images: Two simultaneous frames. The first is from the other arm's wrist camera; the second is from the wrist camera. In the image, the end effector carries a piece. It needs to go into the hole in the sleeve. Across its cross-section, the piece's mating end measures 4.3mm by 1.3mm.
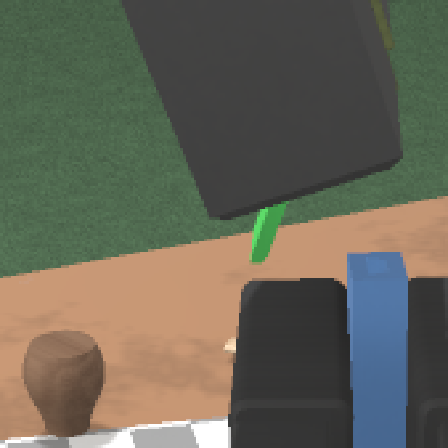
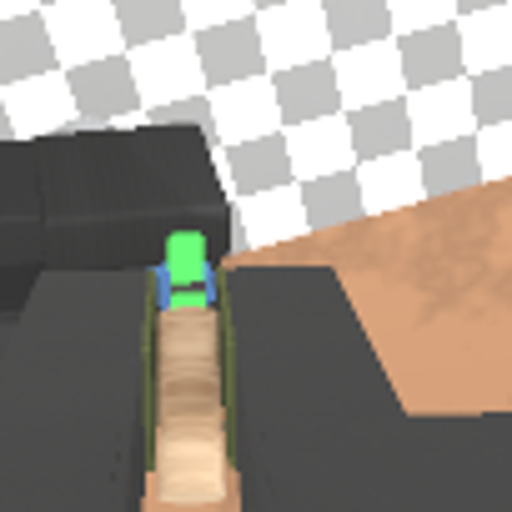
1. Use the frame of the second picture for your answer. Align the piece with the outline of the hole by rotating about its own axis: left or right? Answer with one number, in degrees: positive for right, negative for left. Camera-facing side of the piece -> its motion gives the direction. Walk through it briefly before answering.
Across its tip, its midline runs from [174, 235] to [197, 235]
Matched to the hole, that would run from [174, 235] to [197, 235]
So it's rolled about 0°
Answer: 0

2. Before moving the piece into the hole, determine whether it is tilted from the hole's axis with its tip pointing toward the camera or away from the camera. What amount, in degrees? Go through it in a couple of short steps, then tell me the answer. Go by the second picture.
Tip at [185, 235]
30 mm back along its center line: [190, 432]
If it were straight, that would be at [242, 367]
The difference has a component of 52.9 px away from the camera
At about 6.98 px/mm, that's 52.9 / 6.98 = 7.6 mm
Its tail end leans asin(7.6 / 30) = 15° that way, so its tip points toward the camera
Answer: 15° toward

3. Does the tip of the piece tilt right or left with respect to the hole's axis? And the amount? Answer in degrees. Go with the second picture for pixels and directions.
16° right

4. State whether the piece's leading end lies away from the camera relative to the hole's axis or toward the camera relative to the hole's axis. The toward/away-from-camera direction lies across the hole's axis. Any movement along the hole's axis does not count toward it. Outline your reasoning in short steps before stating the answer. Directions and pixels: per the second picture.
The second picture: tip at [185, 235], hole at [187, 292]
The first picture: tip at [256, 256], hole at [377, 265]
Let g be the gap along the axis, d the offset away from the second picture's camera, and s the offset to the right in the second picture
s ≈ 2.7 mm
In the second picture it looks -6.9 mm out along the axis: 0.56 g + 0.83 d - 0.01 s = -6.9
In the first picture it looks 0.8 mm out along the axis: 0.96 g + 0.1 d + 0.27 s = 0.8
Solving: g = 1.0 mm, d = -9.0 mm
Answer: toward

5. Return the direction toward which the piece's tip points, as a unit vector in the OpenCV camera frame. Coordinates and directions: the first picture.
[-0.27, 0.78, 0.56]

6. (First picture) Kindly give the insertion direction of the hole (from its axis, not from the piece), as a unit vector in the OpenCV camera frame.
[0.04, 0.92, 0.39]

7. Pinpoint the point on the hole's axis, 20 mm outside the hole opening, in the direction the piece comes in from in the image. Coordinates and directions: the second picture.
[221, 378]

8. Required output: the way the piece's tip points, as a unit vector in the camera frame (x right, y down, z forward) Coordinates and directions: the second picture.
[-0.03, -0.80, 0.60]

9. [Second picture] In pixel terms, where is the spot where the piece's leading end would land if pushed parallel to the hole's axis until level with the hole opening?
[184, 231]

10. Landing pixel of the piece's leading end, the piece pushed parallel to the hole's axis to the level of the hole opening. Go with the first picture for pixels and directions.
[256, 268]

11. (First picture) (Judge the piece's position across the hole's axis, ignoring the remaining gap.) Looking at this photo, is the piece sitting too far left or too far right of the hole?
It's sitting too far left.

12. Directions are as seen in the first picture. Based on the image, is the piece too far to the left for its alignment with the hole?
Yes
